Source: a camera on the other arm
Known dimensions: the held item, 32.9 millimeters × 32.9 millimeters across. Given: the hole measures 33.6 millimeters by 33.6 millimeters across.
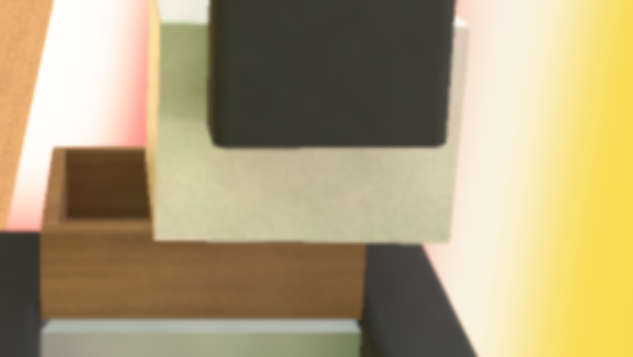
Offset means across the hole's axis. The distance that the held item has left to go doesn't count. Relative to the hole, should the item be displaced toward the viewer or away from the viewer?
Away from the viewer
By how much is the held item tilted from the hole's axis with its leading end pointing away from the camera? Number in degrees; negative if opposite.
0.5
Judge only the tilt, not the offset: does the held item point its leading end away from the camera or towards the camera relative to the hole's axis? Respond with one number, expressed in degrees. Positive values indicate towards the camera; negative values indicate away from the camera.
-0.5
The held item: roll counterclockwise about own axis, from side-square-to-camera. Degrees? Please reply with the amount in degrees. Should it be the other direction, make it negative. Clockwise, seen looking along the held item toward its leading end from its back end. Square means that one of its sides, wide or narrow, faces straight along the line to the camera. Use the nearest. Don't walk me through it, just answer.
7.8
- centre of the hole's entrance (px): [193, 183]
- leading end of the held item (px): [284, 198]
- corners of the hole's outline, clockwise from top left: [65, 149], [307, 149], [346, 223], [57, 223]
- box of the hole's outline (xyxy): [57, 149, 346, 223]
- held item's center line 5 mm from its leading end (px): [286, 158]
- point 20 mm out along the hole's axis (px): [196, 27]
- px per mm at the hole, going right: 7.8
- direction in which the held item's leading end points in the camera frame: [-0.01, 0.95, 0.31]
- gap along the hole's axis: 0.5 mm
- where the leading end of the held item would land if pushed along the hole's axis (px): [284, 202]
